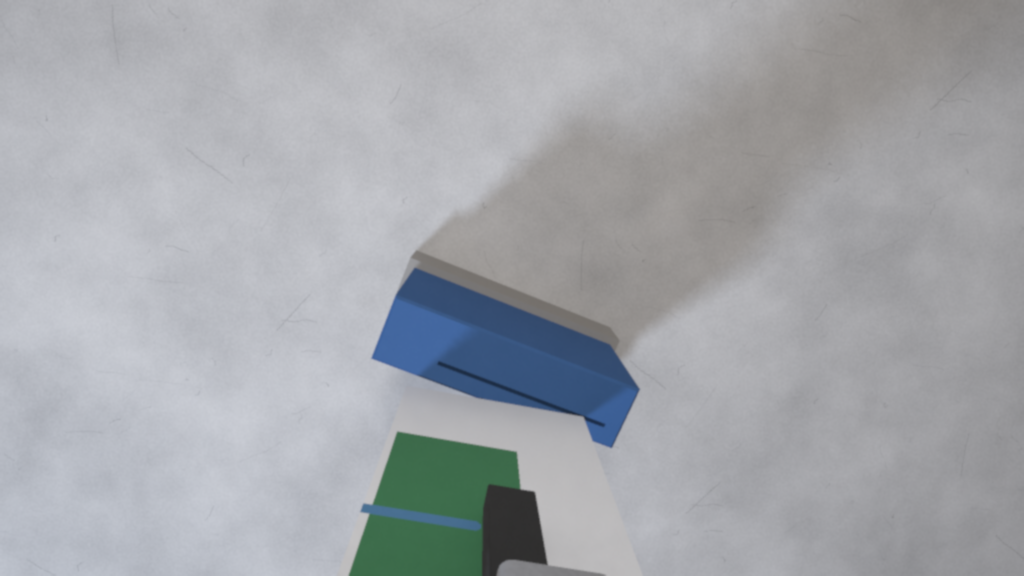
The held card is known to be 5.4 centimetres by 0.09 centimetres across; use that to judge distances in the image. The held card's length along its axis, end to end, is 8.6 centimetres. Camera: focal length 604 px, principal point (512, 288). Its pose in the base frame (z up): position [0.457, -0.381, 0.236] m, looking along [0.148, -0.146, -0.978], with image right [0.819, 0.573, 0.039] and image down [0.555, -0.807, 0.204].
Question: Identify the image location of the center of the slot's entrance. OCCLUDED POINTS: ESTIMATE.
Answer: (522, 394)

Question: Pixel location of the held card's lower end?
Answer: (495, 402)

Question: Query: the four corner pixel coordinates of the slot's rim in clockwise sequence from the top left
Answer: (442, 362), (602, 422), (600, 426), (440, 366)

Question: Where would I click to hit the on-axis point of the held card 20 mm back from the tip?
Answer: (496, 431)

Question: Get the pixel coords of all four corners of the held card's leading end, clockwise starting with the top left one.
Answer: (411, 386), (578, 415), (578, 418), (410, 388)

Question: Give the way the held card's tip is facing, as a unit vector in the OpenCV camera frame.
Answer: [-0.04, -0.20, 0.98]

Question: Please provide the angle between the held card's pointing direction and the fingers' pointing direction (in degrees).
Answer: 0°

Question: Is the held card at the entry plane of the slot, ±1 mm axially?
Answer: yes

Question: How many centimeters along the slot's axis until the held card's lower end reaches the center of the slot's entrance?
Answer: 0.0 cm

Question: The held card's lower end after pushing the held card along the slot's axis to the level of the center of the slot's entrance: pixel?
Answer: (495, 402)

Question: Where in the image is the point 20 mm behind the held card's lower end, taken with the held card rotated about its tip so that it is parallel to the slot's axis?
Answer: (496, 431)

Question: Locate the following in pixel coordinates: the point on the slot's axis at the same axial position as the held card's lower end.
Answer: (522, 395)

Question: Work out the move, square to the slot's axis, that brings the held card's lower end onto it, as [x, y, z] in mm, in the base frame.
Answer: [5.4, 6.5, 0.0]

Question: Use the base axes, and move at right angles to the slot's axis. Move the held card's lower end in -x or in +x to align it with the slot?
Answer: +x

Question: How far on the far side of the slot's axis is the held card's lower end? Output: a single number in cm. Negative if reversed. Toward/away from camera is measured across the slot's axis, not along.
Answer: 0.2

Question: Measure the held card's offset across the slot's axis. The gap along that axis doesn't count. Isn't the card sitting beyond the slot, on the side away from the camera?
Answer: Yes

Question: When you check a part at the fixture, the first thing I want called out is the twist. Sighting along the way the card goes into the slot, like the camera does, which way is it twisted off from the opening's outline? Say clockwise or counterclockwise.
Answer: counterclockwise

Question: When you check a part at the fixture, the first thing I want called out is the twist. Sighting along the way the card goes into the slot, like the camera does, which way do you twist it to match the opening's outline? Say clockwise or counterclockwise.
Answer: clockwise

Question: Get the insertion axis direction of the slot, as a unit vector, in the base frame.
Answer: [0.00, 0.00, -1.00]

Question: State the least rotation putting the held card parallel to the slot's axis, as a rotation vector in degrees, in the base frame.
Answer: [0, 0, 0]

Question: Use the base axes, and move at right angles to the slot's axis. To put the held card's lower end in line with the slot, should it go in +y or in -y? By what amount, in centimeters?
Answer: +y, 0.7 cm

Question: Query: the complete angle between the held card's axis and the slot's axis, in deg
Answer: 0°
